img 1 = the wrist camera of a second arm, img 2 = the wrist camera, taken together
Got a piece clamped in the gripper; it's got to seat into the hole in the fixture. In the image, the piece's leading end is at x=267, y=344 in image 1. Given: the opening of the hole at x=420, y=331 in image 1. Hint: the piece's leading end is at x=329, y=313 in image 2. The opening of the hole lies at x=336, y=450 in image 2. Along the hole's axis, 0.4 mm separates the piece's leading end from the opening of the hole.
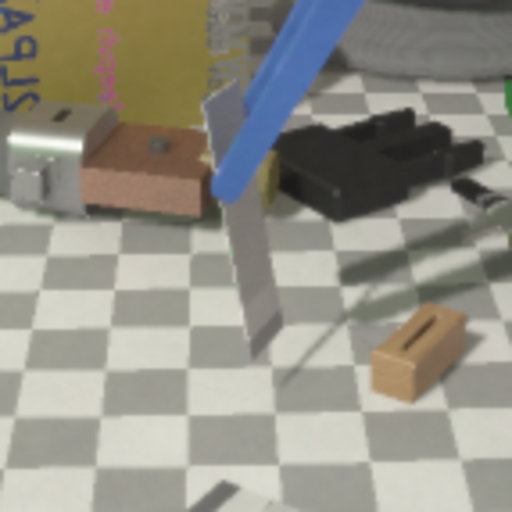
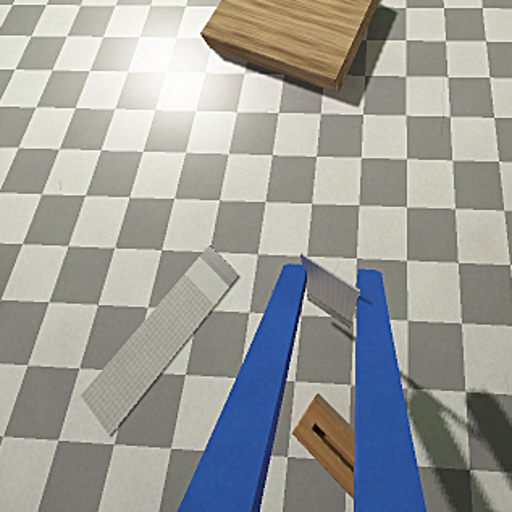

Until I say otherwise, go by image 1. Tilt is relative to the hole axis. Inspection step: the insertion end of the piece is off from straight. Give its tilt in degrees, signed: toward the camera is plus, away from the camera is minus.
5°
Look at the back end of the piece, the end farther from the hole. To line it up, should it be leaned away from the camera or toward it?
Toward it
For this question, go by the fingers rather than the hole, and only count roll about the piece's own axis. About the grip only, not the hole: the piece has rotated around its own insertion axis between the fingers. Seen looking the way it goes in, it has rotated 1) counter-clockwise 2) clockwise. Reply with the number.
2
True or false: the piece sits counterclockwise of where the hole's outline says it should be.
True.
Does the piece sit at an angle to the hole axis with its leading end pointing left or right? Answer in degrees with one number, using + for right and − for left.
10
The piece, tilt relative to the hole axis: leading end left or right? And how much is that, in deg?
Right, 10 deg
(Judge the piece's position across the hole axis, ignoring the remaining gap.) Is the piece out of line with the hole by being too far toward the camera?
Yes
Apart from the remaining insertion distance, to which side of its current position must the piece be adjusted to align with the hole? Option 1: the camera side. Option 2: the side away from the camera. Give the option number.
2
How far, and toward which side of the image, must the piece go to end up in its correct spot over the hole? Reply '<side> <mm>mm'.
right 27.6mm
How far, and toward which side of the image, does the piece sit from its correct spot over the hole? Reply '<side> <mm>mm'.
left 27.6mm
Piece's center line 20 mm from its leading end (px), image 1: x=248, y=241
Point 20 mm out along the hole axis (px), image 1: x=426, y=233
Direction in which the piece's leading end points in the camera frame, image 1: [0.16, 0.91, 0.38]
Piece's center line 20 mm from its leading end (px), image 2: x=329, y=298
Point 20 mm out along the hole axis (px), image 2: x=326, y=476
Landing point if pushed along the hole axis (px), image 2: x=329, y=313
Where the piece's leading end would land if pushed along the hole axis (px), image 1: x=267, y=345
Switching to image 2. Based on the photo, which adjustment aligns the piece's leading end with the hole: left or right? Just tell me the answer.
Right
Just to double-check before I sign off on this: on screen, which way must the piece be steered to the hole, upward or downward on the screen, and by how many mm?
Downward, 28.2 mm
